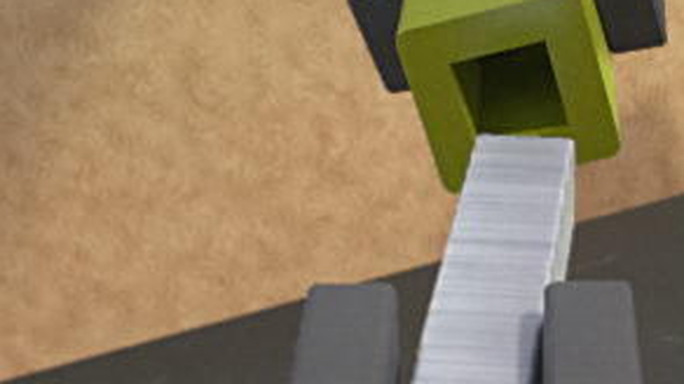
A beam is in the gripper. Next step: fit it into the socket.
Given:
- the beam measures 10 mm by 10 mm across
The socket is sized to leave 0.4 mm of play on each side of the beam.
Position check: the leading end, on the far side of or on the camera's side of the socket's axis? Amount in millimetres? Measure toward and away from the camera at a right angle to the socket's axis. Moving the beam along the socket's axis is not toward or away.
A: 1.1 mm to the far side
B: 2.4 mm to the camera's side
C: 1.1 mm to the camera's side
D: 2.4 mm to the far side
D
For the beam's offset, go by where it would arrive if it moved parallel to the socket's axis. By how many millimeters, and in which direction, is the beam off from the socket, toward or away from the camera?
2.4 mm away from the camera
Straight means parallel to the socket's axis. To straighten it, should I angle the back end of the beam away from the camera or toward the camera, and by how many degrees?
Toward the camera, 4 degrees
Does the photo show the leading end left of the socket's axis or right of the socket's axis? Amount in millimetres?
Right, 1.7 mm
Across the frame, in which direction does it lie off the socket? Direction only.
right
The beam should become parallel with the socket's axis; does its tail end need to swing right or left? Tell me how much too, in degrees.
Right, 6°
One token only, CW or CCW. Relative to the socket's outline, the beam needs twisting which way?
CCW
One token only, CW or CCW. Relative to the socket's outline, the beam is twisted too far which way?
CW
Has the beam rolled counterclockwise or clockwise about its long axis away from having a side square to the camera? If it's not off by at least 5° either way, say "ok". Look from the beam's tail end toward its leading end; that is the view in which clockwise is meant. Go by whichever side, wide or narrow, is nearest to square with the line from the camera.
Counterclockwise
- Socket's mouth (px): (510, 95)
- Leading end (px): (525, 179)
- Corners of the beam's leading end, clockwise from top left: (475, 134), (574, 139), (574, 223), (477, 218)
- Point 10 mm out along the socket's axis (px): (509, 136)
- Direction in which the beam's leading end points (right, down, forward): [0.09, -0.49, 0.87]
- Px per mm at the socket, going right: 9.2
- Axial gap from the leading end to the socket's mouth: 15.0 mm
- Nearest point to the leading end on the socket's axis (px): (508, 158)
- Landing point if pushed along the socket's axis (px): (525, 114)
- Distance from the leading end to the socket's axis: 2.9 mm
